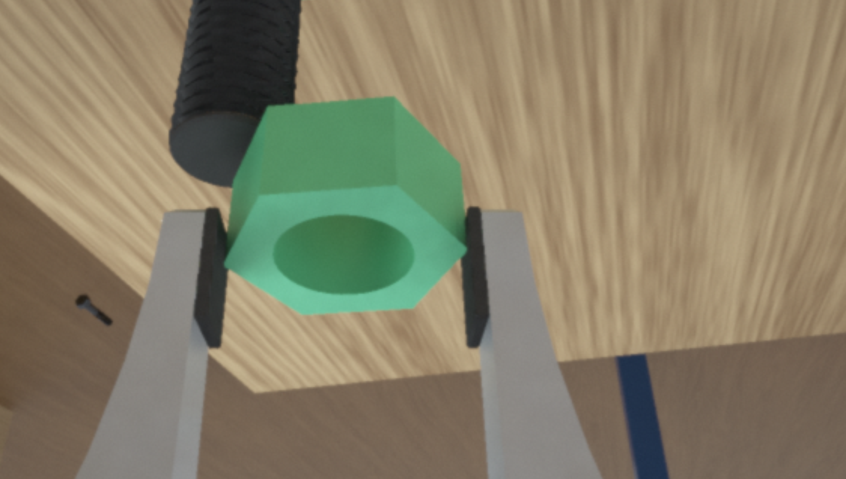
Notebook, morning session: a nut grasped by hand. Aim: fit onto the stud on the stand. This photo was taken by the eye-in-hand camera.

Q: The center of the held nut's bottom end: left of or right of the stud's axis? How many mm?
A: 15 mm right

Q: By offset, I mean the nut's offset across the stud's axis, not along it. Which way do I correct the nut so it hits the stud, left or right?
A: left

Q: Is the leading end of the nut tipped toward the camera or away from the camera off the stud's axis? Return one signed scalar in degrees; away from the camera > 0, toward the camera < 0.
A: 4

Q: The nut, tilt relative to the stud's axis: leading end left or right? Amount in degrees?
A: 0°

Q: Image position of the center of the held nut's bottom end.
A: (345, 170)

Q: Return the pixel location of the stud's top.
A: (229, 156)

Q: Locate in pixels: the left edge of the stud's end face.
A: (172, 151)

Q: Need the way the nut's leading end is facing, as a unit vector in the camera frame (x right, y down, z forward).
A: [0.00, -0.81, 0.58]

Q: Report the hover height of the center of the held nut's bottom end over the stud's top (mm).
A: 1

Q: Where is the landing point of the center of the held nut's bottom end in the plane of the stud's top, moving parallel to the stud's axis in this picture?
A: (345, 163)

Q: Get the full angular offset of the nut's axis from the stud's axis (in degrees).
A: 4
